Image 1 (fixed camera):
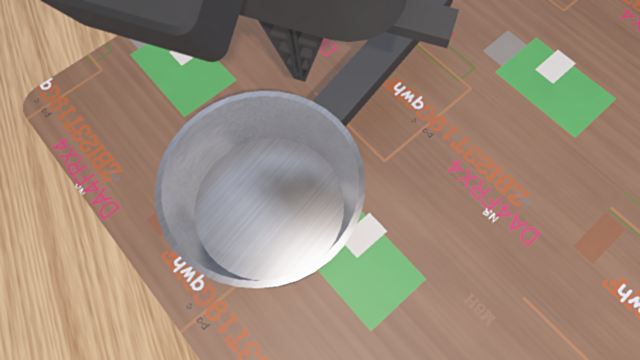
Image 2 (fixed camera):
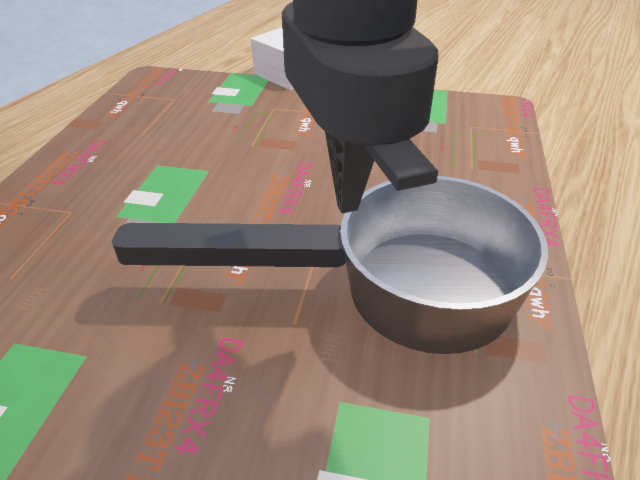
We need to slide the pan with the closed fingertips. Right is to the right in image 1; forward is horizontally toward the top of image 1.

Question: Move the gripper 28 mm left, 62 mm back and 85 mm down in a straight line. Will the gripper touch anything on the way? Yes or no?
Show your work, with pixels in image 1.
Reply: Path of the gripper's tip: (302, 73) to (265, 229)
Height above the table: 72 mm to -13 mm
After 88 mm, a finger hits the pan at (269, 210).
Answer: Yes
